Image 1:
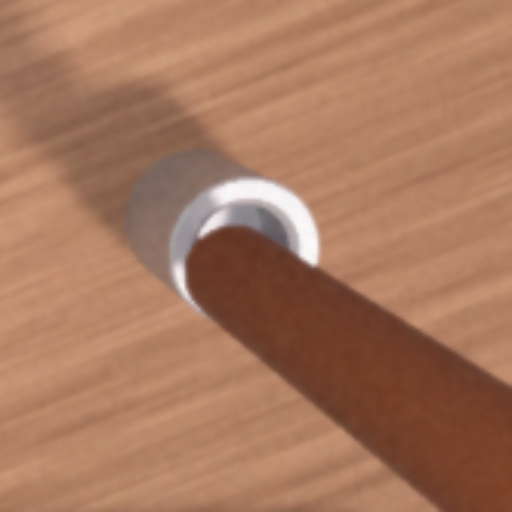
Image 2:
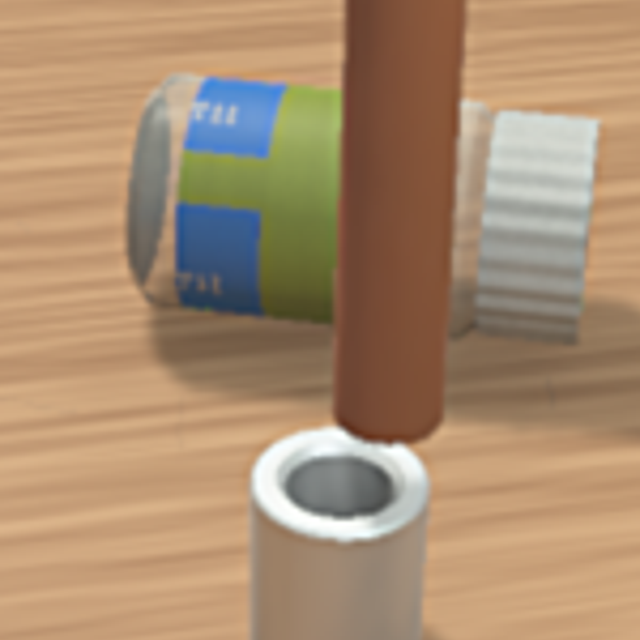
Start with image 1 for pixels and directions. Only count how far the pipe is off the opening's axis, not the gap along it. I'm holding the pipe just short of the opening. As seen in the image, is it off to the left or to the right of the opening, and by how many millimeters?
To the left, 4.3 mm
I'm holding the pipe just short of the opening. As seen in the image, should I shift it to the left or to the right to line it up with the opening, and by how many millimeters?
To the right, 4.3 mm
